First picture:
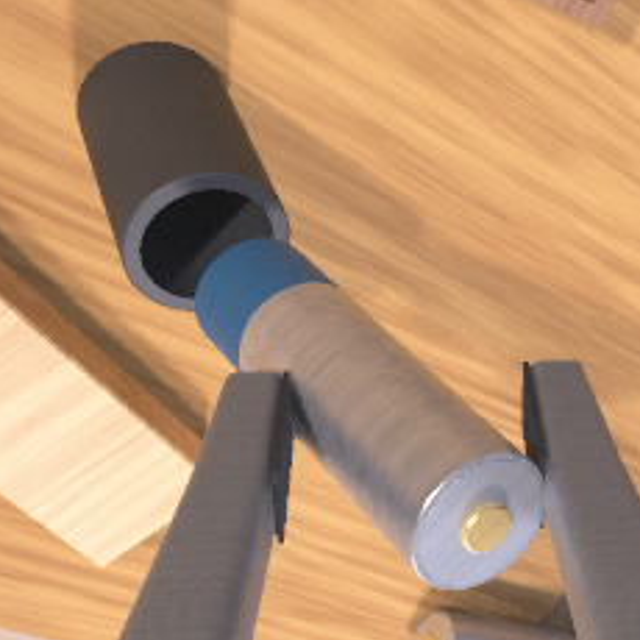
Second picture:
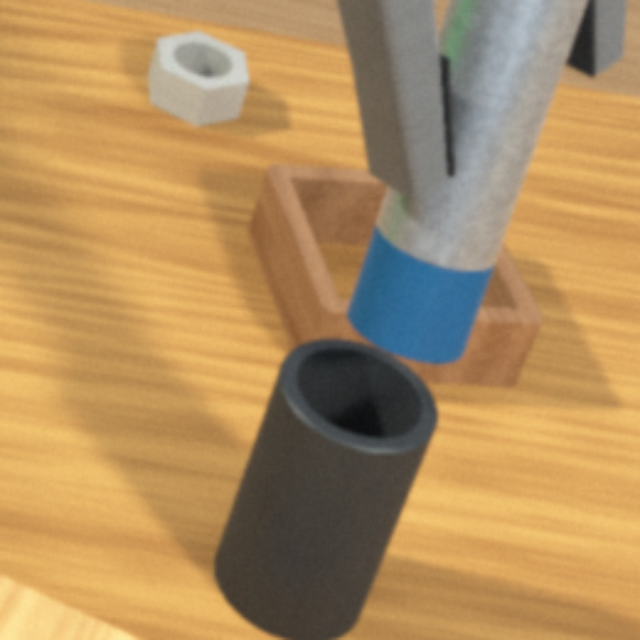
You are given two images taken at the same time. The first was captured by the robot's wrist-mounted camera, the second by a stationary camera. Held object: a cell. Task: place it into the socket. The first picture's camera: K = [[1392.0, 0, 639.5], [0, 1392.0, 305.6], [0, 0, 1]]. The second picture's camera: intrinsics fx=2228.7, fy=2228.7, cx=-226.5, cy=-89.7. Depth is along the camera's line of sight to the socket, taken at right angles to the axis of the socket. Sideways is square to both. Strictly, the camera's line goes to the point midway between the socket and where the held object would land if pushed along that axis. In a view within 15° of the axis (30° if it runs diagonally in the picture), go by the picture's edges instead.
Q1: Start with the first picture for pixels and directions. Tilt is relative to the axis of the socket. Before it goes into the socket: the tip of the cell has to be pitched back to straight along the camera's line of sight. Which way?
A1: Toward the lens

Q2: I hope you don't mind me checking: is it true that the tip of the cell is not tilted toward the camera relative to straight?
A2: Yes

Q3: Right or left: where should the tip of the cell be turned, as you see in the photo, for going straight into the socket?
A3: right

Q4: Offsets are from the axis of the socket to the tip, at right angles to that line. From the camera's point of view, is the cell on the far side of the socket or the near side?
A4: The far side

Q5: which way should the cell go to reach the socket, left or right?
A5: left

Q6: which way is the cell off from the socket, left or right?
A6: right

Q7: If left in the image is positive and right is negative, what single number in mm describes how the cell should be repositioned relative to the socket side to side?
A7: +3.5 mm
